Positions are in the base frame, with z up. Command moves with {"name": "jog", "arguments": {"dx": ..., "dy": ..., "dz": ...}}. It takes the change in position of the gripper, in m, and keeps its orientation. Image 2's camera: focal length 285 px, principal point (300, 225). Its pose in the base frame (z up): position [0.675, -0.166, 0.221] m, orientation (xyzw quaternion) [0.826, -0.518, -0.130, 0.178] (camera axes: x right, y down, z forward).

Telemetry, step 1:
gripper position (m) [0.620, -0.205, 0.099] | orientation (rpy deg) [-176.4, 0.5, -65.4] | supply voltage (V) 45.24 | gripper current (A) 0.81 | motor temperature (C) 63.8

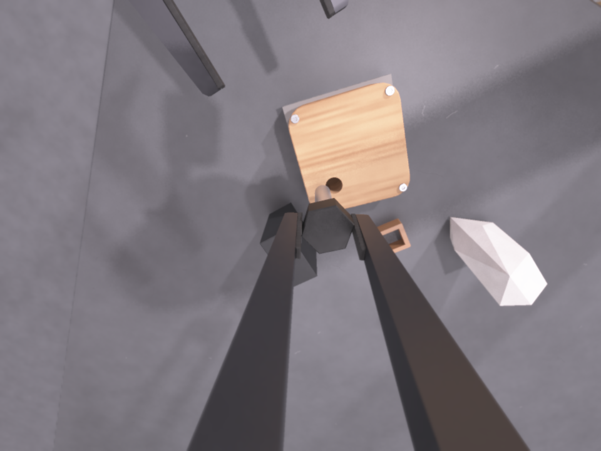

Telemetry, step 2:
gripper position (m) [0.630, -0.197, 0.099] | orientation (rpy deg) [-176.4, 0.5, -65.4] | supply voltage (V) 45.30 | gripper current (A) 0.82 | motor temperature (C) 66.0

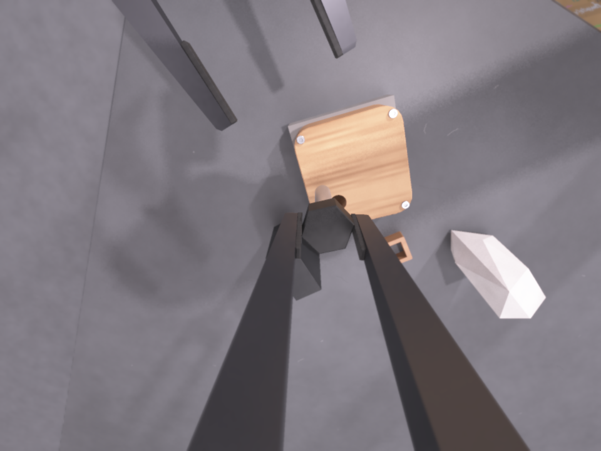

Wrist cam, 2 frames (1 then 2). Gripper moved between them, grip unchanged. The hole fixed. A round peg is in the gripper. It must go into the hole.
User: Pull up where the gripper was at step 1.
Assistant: [0.620, -0.205, 0.099]
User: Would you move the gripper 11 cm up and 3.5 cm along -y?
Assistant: {"name": "jog", "arguments": {"dx": 0.000, "dy": -0.035, "dz": 0.110}}
